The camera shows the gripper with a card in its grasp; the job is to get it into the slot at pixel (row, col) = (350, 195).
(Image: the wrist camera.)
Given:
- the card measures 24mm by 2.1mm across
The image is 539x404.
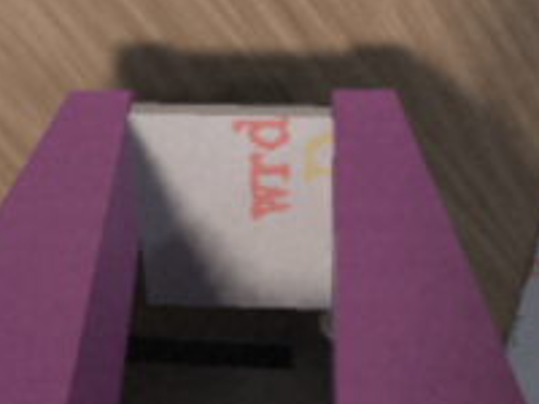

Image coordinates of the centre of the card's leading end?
(240, 300)
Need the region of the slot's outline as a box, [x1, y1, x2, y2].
[94, 333, 293, 368]
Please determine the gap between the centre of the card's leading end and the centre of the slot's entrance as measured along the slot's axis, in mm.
5.1 mm
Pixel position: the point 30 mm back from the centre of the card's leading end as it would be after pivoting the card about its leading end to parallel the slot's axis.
(245, 121)
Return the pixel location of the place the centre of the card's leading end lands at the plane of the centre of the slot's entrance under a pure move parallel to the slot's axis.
(239, 327)
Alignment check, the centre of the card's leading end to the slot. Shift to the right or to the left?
Left
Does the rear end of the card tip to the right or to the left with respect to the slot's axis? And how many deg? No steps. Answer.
Left, 3 degrees
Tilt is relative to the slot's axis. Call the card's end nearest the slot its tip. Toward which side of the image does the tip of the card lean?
Right
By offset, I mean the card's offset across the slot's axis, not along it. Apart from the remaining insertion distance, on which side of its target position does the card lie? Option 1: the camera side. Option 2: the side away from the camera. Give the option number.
2
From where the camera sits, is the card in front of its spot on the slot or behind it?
behind
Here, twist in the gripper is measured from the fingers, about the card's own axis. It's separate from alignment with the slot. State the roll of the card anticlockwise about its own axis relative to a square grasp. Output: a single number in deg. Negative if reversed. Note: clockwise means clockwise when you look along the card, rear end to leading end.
-2
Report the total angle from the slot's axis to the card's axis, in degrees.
3 degrees
